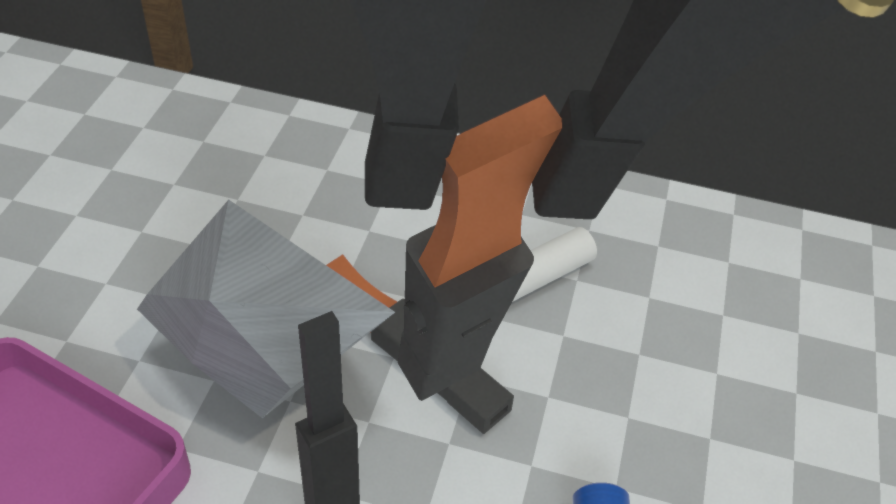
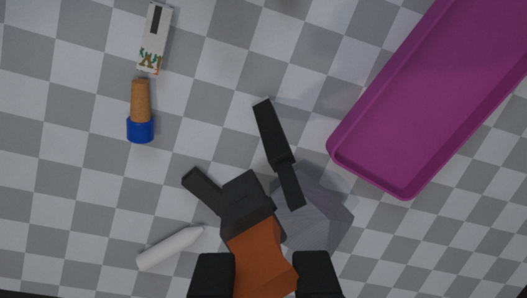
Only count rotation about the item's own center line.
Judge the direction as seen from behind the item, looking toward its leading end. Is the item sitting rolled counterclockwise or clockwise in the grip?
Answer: counterclockwise
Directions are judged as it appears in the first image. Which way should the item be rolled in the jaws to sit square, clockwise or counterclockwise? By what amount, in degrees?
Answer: clockwise, 29°
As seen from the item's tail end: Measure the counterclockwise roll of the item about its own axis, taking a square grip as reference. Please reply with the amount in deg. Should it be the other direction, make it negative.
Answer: 29
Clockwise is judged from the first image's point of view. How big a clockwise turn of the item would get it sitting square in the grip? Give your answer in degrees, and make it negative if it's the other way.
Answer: 29
